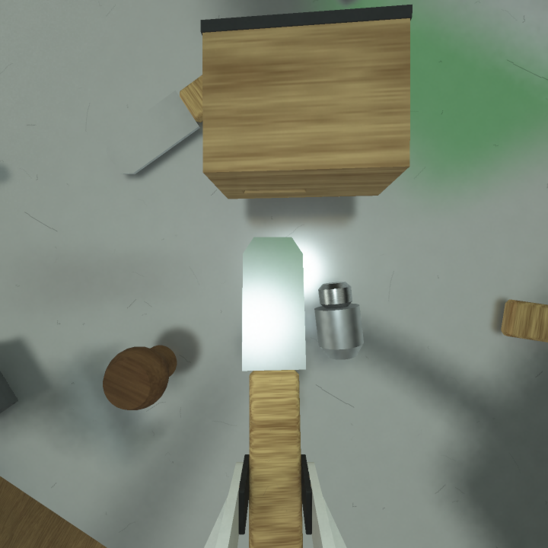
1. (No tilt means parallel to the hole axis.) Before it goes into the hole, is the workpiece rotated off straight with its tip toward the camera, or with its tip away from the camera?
It's rotated with its tip away from the camera.

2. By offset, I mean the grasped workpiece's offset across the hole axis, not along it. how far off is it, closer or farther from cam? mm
closer, 7.2 mm

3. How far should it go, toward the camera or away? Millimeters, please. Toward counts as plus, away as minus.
-7.2 mm

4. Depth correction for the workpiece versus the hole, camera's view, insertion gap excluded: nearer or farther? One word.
farther
